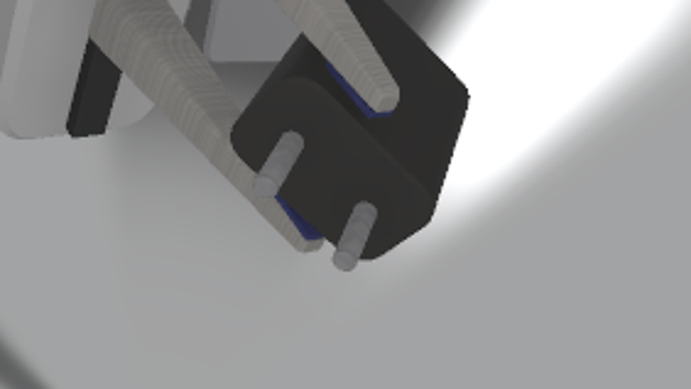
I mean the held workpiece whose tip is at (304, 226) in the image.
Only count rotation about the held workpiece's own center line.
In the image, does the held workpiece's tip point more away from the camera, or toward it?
toward
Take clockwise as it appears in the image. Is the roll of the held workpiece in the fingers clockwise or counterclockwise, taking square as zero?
clockwise
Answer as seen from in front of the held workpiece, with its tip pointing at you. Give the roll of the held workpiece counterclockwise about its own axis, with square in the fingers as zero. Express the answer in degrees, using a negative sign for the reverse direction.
-21
